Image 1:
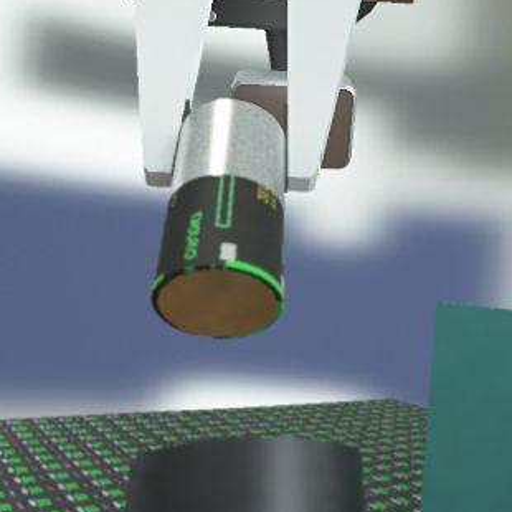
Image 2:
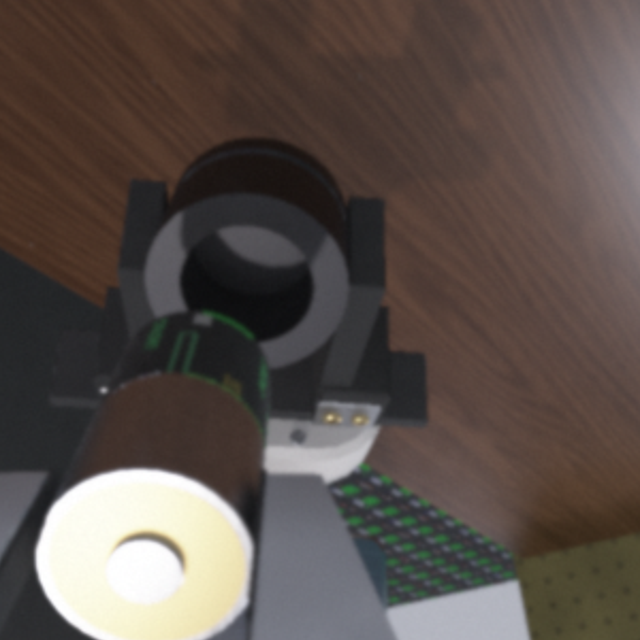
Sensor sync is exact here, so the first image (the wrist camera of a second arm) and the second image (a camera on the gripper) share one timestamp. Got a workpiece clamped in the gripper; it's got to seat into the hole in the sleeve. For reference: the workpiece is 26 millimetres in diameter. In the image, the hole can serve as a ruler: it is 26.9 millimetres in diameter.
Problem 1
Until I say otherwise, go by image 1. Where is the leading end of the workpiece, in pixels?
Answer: (218, 306)
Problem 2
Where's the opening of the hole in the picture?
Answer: (248, 463)
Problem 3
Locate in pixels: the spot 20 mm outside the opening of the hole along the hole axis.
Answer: (249, 354)
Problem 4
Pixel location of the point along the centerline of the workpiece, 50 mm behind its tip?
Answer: (233, 140)
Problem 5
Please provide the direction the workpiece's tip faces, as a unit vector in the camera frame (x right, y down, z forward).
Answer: [0.04, 0.75, -0.66]
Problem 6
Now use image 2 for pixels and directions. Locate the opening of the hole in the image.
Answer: (246, 287)
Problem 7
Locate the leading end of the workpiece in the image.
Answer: (195, 380)
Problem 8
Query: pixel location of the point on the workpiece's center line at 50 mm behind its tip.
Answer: (146, 566)
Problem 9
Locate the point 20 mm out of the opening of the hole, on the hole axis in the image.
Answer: (236, 342)
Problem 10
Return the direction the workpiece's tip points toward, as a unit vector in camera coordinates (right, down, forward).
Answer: [0.00, -0.37, 0.93]
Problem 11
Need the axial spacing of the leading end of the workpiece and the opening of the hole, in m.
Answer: 0.0296 m
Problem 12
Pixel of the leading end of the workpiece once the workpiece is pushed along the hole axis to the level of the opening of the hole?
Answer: (216, 293)
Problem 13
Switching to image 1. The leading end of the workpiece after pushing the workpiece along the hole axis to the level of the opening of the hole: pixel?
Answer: (212, 463)
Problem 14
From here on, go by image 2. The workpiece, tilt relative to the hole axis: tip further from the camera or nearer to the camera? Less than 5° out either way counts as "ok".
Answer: Further
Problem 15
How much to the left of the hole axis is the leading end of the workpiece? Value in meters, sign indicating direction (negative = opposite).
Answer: 0.0057
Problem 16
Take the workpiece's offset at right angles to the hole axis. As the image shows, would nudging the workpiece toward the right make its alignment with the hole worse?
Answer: No
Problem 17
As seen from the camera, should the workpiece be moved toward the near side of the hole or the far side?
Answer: near
